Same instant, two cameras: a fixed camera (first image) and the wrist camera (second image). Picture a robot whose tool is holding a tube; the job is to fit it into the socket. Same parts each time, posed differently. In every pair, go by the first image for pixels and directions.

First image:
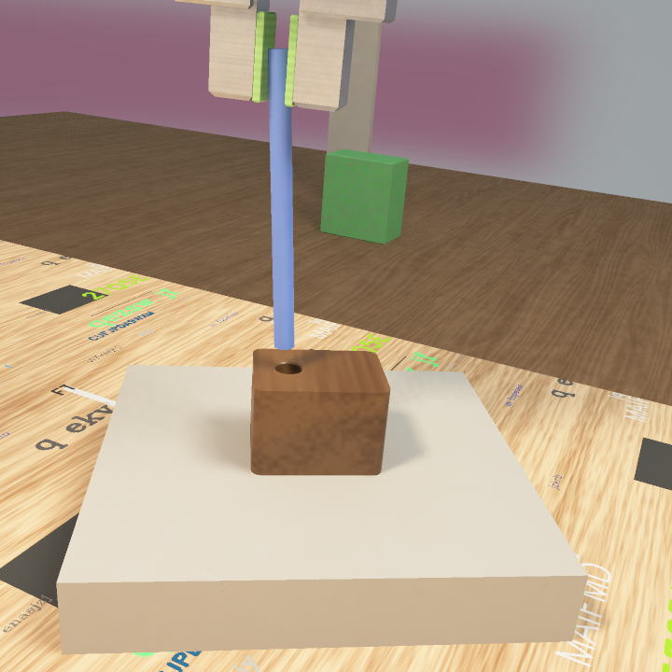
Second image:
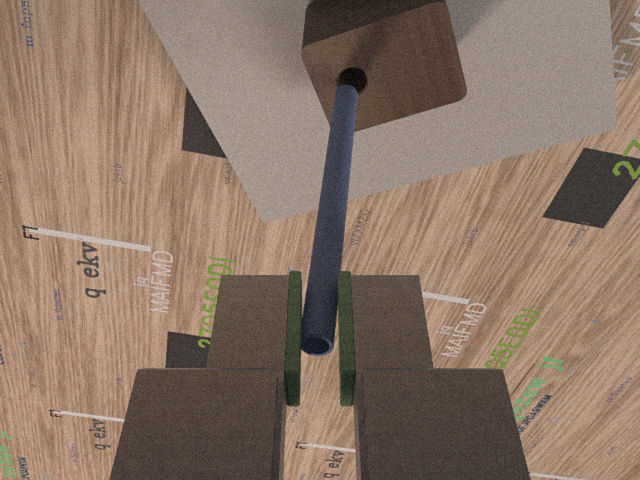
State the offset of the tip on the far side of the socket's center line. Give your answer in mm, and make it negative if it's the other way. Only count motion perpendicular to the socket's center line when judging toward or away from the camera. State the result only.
0.4

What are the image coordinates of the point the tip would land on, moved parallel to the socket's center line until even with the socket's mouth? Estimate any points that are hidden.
(283, 367)

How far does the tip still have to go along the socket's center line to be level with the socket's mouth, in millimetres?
7.8 mm

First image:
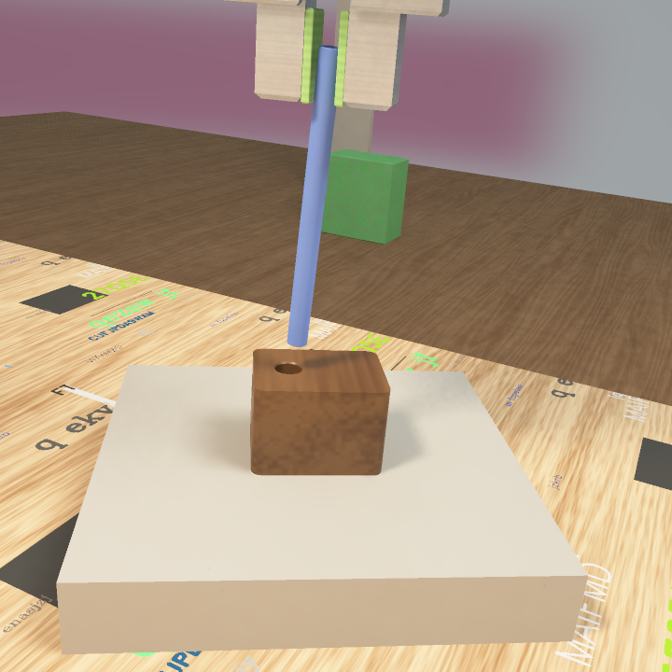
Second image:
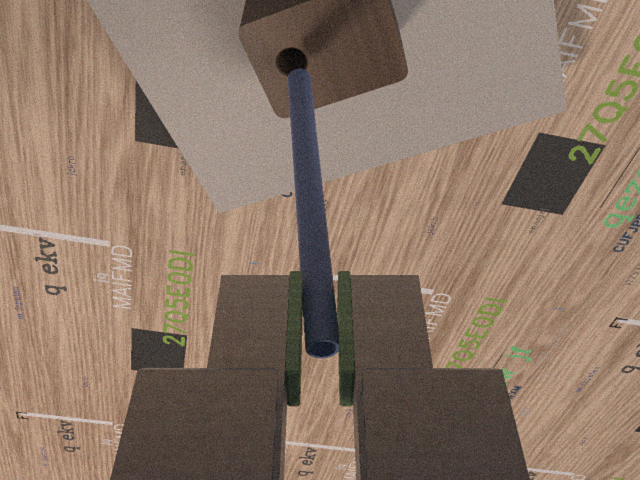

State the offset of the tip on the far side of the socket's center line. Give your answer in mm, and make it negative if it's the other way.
-0.8

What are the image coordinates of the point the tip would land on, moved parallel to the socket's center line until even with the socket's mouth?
(295, 369)

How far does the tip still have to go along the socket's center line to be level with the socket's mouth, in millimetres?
10.0 mm

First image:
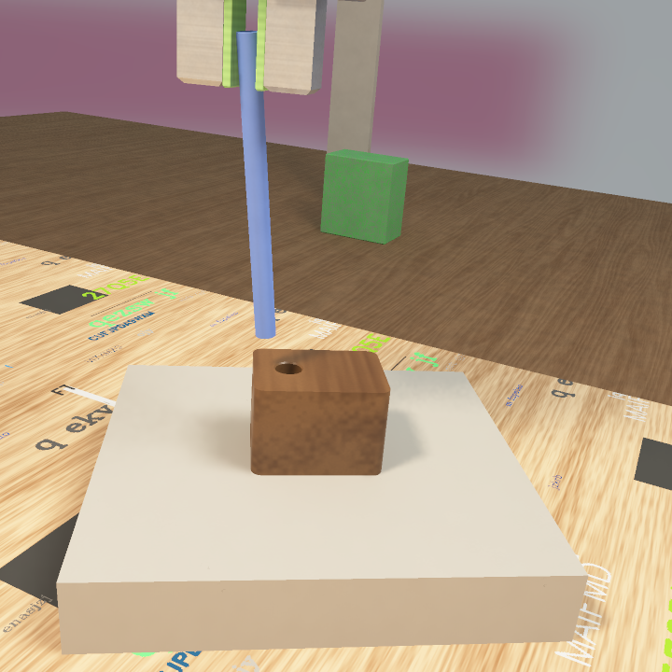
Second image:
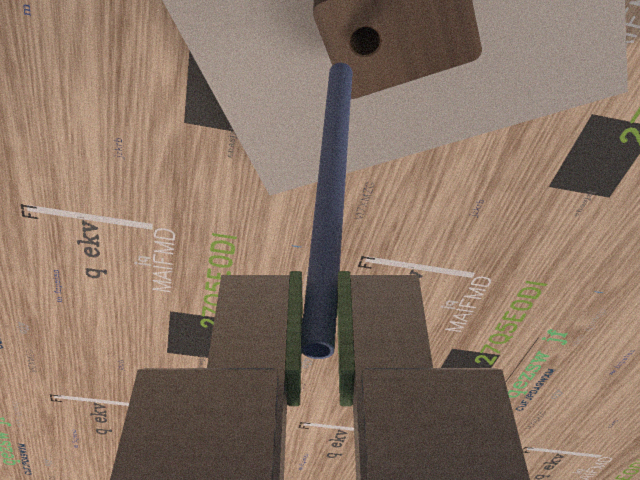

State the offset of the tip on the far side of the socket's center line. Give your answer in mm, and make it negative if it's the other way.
-1.2

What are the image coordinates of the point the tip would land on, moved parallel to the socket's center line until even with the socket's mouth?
(264, 368)

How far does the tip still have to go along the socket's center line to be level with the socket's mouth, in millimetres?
12.3 mm

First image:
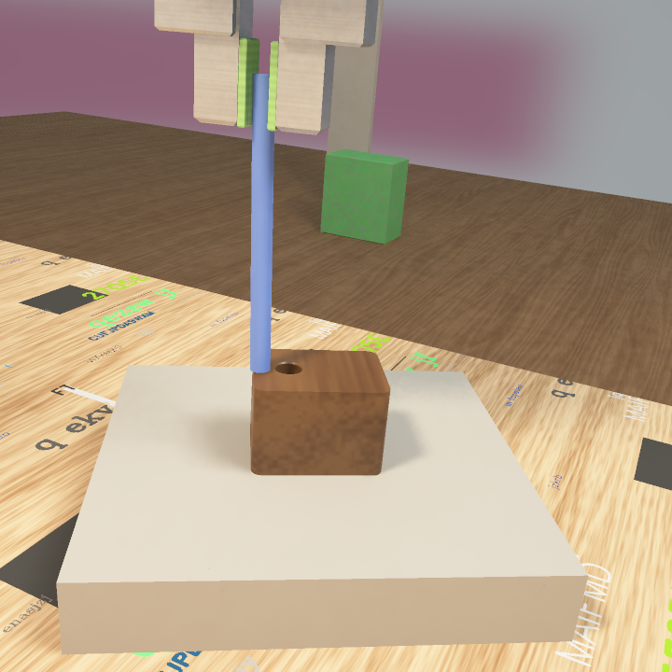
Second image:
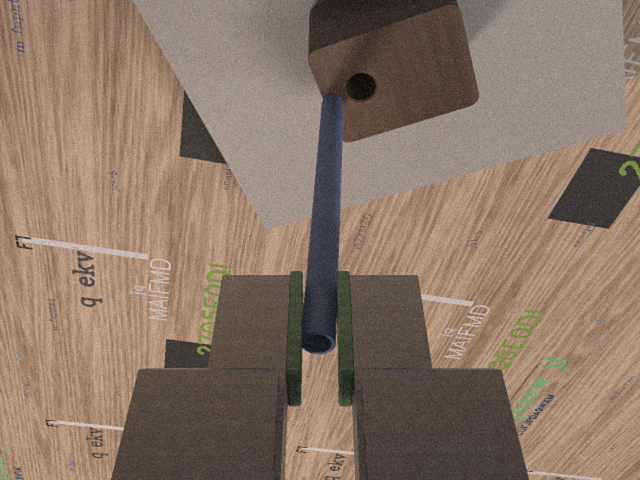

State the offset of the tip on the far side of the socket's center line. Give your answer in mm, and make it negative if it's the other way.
-2.9

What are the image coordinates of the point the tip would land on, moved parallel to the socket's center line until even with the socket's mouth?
(260, 370)

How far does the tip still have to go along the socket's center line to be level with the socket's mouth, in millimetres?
0.4 mm

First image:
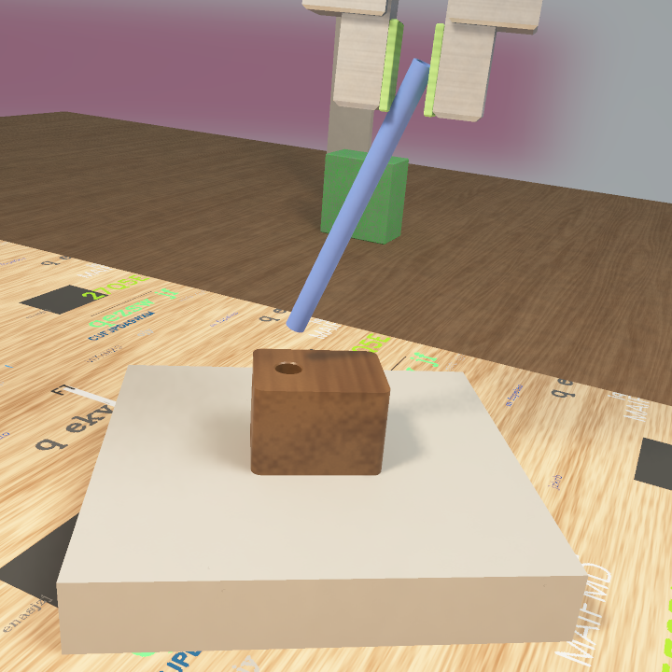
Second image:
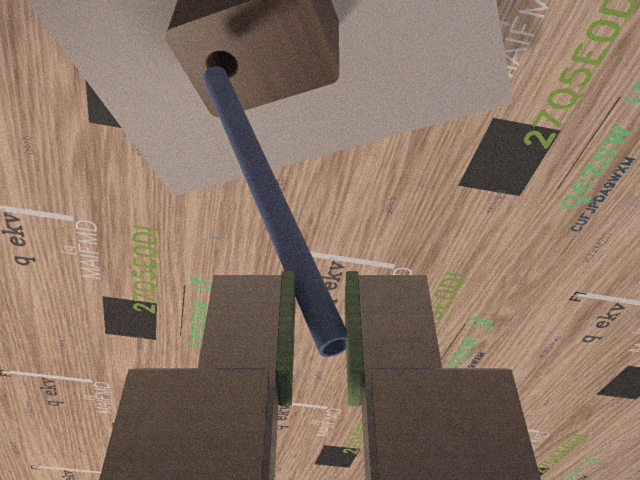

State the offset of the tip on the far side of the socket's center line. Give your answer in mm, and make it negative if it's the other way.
4.4

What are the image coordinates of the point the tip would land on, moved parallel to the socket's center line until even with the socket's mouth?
(293, 362)

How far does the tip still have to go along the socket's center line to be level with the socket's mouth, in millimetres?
13.4 mm
